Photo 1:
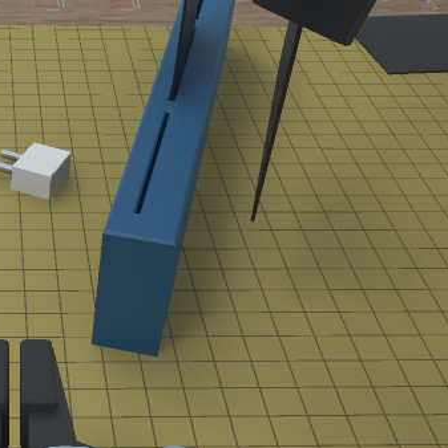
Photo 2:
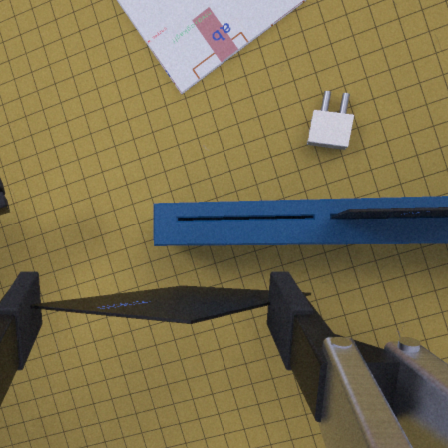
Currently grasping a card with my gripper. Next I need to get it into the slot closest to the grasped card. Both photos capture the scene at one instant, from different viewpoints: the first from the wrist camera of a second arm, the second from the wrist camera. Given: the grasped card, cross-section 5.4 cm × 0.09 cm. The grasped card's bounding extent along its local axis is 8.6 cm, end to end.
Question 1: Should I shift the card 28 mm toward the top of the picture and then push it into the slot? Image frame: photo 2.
Not yet. Tilt the card's rear end 22° right, pivoting on its tip. Then make that move, and push it straight in.
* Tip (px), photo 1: (267, 136)
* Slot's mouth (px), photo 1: (154, 157)
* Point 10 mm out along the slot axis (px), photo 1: (158, 124)
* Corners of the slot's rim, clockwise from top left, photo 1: (165, 112), (169, 112), (140, 210), (136, 209)
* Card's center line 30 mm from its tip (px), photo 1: (287, 53)
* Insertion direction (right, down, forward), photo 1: [-0.02, 0.75, 0.66]
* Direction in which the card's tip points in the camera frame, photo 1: [0.09, 0.46, 0.88]
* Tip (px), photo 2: (242, 290)
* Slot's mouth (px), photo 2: (243, 217)
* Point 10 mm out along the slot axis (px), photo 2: (242, 216)
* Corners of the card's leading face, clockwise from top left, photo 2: (185, 285), (307, 292), (307, 295), (185, 288)
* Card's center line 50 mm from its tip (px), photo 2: (173, 301)
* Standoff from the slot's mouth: 11 mm
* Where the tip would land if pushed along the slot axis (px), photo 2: (244, 287)
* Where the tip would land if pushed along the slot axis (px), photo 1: (259, 173)
